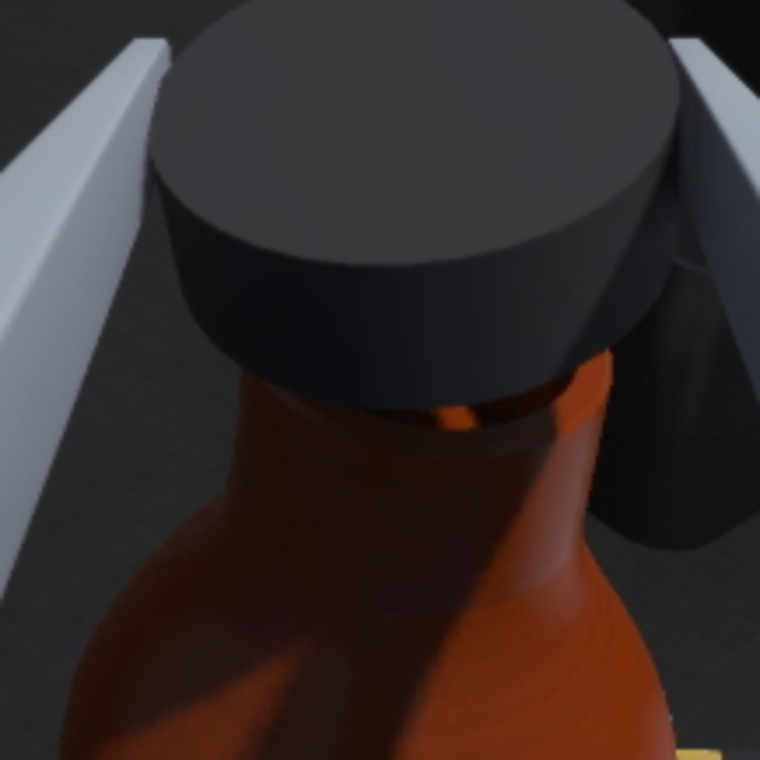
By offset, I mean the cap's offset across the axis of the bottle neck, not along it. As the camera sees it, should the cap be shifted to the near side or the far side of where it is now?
the far side
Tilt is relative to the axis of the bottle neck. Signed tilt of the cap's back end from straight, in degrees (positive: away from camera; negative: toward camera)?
-10°
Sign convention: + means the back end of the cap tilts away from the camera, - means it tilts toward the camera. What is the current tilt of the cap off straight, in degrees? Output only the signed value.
-10
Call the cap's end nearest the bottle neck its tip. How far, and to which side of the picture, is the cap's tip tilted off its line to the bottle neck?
11° to the right
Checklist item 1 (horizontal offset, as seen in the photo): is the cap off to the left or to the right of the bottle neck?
Left
